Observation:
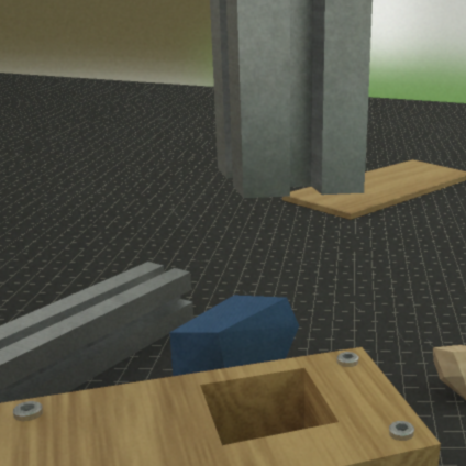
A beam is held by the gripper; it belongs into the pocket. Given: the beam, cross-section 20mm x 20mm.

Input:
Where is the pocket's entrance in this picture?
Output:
(267, 402)
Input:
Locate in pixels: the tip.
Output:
(288, 180)
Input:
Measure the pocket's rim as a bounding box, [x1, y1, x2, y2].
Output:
[199, 367, 339, 445]
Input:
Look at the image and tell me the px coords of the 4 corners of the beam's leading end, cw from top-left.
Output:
(217, 168), (325, 165), (364, 193), (243, 198)
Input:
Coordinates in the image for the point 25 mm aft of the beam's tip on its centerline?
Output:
(288, 21)
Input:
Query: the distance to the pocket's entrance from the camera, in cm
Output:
13.9 cm
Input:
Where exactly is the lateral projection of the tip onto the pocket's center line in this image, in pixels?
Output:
(260, 182)
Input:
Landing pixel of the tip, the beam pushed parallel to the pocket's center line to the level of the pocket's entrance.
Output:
(291, 396)
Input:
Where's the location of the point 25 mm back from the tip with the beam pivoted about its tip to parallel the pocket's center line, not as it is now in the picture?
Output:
(286, 21)
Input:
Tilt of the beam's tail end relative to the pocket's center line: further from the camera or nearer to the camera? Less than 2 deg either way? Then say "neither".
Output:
neither
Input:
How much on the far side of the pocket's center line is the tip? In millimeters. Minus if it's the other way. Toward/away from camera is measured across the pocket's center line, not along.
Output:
1.9
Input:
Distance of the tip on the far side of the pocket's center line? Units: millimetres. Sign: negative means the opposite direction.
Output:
1.9
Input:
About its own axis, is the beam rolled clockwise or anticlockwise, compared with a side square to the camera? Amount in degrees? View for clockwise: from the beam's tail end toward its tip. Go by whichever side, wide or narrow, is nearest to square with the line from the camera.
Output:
anticlockwise, 16.0 deg
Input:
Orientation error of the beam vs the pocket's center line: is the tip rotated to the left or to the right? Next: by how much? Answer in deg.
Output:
left, 0.5 deg
